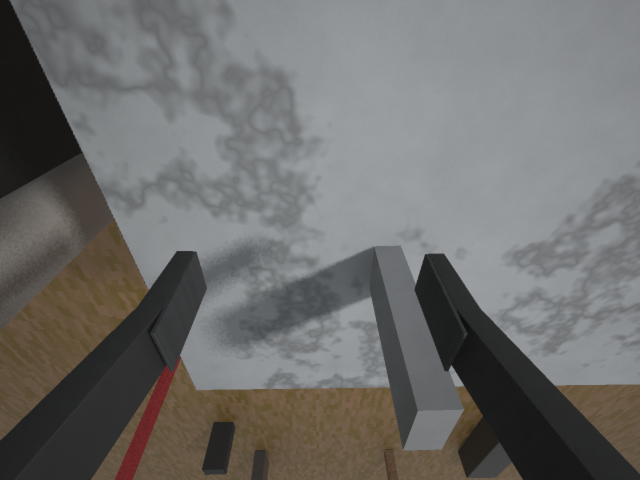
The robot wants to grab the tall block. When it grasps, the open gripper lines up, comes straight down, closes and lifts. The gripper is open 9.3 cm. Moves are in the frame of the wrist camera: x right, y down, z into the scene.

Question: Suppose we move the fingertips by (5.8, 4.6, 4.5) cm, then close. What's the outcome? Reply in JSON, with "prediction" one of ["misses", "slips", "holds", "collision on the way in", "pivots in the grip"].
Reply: {"prediction": "holds"}
